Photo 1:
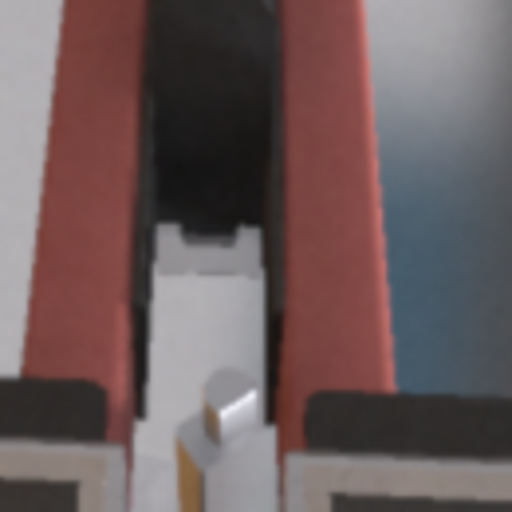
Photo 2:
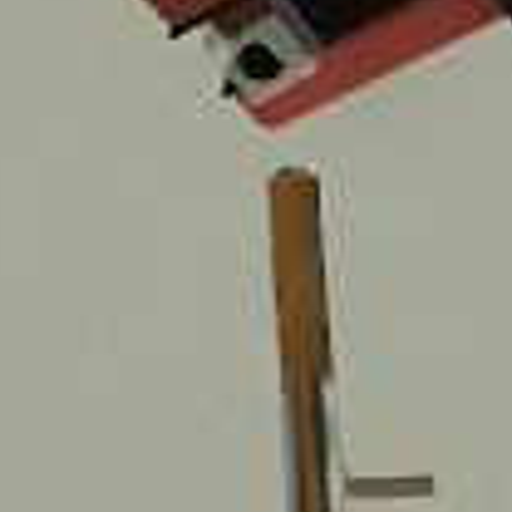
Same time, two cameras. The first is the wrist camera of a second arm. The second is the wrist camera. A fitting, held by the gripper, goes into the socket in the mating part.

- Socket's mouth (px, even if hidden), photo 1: (209, 230)
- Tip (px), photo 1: (229, 391)
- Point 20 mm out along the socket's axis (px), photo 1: (206, 363)
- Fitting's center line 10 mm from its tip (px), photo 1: (228, 456)
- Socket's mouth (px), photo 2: (261, 61)
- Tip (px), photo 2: (291, 184)
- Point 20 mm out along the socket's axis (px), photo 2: (257, 182)
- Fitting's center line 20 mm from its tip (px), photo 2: (301, 324)
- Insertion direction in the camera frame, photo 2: [0.03, -0.64, 0.77]
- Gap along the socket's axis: 20.1 mm
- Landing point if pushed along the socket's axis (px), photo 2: (293, 63)
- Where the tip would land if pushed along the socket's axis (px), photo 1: (233, 258)
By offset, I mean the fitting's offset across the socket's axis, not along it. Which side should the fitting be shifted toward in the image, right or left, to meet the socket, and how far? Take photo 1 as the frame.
Left, 2.2 mm
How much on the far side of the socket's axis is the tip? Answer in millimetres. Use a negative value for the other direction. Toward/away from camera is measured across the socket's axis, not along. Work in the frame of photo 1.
-2.5
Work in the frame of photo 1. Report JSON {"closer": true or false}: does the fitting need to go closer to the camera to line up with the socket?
{"closer": false}
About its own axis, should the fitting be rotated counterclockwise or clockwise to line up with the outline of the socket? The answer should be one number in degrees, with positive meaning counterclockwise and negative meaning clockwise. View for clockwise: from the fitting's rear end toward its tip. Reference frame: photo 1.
35.0
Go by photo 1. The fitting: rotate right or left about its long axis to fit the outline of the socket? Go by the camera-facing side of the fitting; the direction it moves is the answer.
Left
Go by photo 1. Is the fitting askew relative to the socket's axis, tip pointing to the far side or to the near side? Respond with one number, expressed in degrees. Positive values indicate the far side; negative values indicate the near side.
3.5
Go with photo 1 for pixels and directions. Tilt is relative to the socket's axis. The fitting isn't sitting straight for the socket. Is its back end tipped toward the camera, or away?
Toward
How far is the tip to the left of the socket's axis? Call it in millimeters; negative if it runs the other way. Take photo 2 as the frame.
-3.3
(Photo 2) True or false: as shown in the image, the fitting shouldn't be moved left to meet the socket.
False
